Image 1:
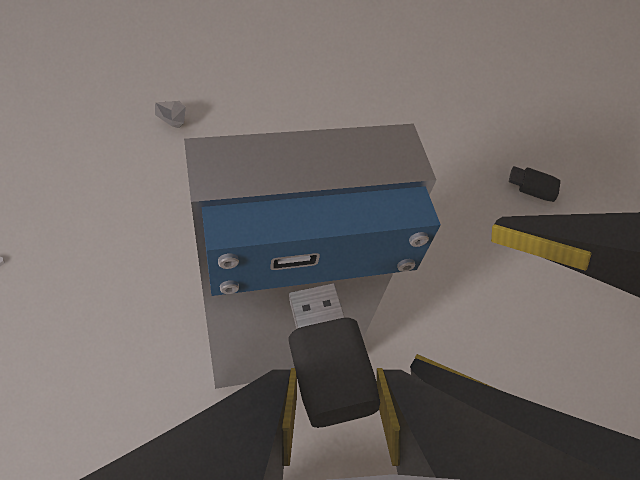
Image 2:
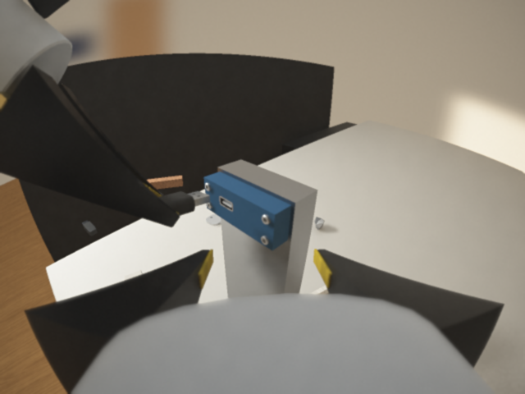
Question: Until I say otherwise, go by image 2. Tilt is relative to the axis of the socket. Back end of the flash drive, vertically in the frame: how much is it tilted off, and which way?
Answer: 5°, up
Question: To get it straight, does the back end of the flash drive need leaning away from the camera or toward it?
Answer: Away from the camera
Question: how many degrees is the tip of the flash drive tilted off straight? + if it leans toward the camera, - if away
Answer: -5°
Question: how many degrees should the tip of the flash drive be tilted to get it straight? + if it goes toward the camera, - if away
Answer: +5°
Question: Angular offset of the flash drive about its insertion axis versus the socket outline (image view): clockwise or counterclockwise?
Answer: counterclockwise
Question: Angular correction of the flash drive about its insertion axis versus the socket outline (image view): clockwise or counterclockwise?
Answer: clockwise
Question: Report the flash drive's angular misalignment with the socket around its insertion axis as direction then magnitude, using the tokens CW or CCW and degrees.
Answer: CCW 7
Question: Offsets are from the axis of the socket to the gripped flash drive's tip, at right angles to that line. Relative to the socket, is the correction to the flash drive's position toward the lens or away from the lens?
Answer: Away from the lens
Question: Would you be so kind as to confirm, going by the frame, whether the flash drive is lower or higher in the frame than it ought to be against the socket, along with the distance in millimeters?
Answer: Higher, 9.6 mm
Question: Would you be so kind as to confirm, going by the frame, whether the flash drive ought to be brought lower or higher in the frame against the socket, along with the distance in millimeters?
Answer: Lower, 9.6 mm
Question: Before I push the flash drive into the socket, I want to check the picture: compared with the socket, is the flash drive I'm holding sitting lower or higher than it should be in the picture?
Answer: higher
